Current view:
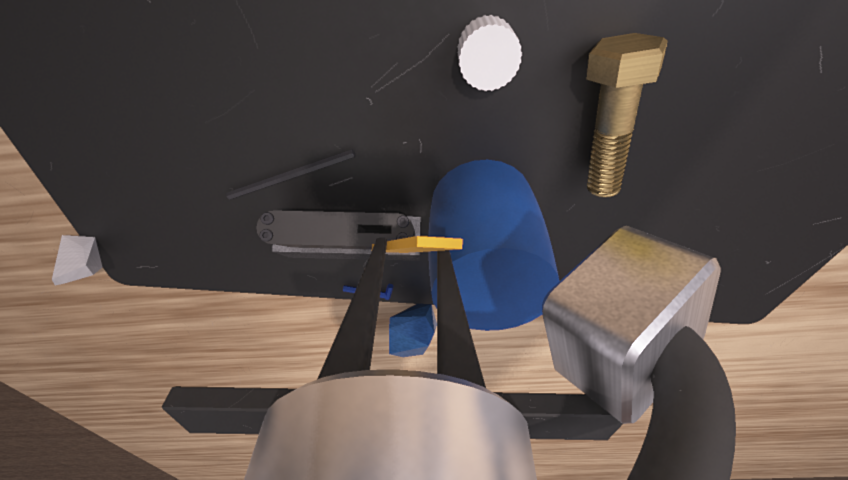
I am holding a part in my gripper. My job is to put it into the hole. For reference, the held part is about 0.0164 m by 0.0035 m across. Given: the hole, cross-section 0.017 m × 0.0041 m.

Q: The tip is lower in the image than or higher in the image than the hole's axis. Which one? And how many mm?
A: lower, 11 mm

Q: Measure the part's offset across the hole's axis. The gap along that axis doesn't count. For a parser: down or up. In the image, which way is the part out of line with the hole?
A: down

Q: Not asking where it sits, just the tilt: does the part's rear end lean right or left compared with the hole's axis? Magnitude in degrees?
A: right, 22.7 degrees

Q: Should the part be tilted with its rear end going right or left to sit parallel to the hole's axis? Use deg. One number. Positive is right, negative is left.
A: -22.7

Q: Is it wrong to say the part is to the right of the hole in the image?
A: No

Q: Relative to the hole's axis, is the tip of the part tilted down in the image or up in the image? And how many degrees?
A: up, 1.4 degrees

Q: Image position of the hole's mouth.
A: [374, 229]

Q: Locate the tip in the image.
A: [388, 248]

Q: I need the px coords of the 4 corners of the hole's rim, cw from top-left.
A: [357, 224], [391, 225], [391, 233], [357, 232]

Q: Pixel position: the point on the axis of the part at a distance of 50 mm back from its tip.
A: [429, 244]

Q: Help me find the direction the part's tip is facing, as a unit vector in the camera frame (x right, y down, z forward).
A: [-0.40, 0.06, 0.92]

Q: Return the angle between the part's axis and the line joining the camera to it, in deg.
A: 16.7 degrees

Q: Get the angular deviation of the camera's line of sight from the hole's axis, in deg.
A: 10.5 degrees

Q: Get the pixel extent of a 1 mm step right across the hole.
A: 2.0

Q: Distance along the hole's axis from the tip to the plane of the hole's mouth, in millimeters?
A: Hard to tell from nearly end-on: probably 0 to 19 mm. A look from the side would help.

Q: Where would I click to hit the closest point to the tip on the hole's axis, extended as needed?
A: [371, 226]

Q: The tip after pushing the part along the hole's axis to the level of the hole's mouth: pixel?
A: [390, 249]
